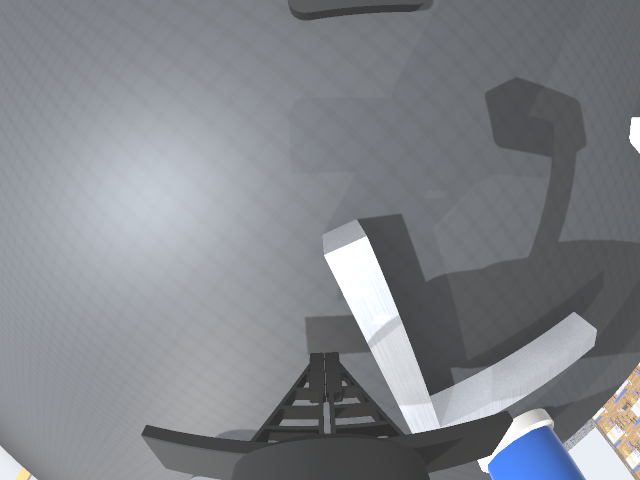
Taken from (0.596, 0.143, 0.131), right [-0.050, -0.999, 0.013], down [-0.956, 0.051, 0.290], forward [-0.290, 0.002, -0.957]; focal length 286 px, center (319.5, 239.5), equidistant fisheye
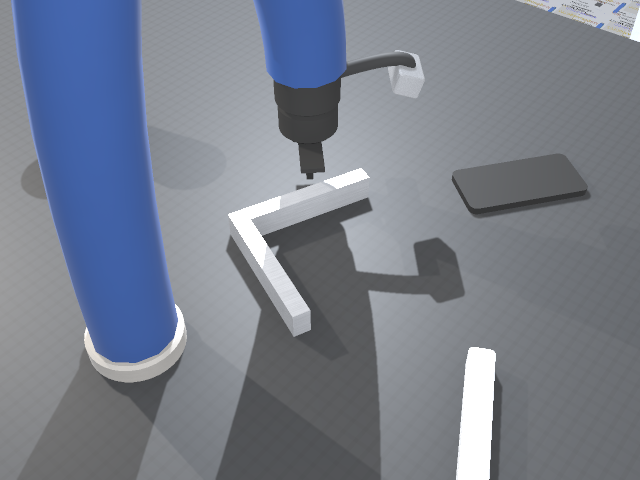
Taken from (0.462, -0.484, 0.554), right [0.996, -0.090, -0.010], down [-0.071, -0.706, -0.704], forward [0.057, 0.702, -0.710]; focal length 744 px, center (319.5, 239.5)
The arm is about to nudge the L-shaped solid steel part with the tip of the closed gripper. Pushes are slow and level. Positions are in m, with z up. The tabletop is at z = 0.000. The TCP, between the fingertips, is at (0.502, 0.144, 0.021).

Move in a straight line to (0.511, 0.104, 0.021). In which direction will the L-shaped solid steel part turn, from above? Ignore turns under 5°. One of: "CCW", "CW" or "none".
CW

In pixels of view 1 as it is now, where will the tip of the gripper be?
(404, 336)

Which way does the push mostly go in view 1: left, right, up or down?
right

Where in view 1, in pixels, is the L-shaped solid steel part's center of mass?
(464, 370)

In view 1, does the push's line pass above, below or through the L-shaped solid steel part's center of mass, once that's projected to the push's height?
Above it
